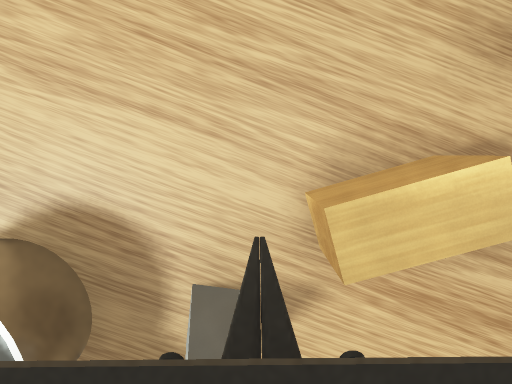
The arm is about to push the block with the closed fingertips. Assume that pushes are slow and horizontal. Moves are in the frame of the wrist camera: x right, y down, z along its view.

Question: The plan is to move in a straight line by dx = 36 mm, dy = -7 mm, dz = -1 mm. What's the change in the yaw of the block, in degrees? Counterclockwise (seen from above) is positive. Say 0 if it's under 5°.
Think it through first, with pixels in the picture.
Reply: The push goes from (259, 247) to (341, 232).
In the picture, it goes mostly right.
The center of mass is at (396, 210). Projected to the push's height, it's at (416, 219).
The push's line passes through the center of mass.
Pushing right, through the center of mass, slides it with almost no turn.
Answer: 0

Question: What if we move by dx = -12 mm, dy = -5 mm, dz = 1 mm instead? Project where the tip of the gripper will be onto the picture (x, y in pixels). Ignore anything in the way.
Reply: (234, 235)
